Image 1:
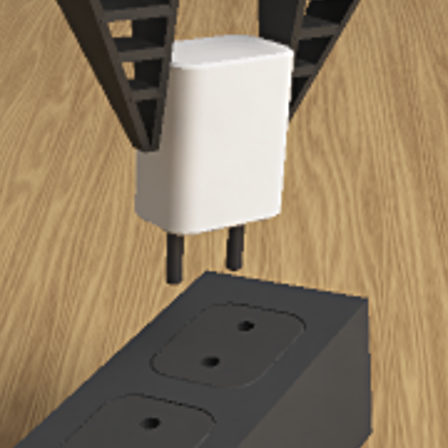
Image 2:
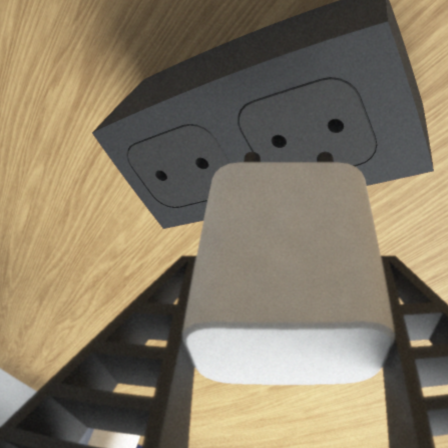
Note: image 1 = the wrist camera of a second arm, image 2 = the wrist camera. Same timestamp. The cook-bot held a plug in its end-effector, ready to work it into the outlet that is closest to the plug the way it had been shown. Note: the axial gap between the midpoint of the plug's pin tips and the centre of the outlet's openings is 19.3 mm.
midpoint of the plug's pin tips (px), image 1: [204, 275]
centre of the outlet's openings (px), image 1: [228, 343]
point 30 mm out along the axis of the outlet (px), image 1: [217, 241]
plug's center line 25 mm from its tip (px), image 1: [209, 181]
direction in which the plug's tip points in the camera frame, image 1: [-0.02, 0.88, 0.48]
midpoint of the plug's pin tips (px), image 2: [288, 157]
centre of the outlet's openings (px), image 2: [306, 133]
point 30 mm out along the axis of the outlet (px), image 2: [288, 198]
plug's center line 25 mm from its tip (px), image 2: [288, 225]
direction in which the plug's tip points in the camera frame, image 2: [0.00, -0.66, 0.76]
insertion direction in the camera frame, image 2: [0.18, -0.64, 0.75]
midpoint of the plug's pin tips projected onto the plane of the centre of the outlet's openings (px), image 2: [300, 119]
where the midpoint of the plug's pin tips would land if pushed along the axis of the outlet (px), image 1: [211, 340]
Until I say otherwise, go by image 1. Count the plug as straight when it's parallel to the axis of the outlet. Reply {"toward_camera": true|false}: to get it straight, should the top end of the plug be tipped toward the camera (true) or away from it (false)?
{"toward_camera": true}
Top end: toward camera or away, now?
away
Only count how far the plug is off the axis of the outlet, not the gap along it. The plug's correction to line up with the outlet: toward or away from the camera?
Toward
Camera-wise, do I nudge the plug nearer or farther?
nearer
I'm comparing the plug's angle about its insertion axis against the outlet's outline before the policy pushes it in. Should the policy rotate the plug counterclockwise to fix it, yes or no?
Yes.
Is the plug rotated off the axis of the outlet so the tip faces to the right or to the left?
left
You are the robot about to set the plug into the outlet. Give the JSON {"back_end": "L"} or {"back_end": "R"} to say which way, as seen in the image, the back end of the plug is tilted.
{"back_end": "R"}
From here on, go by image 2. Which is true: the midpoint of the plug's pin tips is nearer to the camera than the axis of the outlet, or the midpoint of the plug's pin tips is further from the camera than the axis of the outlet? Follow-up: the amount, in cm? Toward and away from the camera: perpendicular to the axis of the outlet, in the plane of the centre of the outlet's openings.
0.42 cm nearer
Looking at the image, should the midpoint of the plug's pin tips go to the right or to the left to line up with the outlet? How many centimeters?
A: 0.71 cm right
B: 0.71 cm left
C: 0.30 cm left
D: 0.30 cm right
D
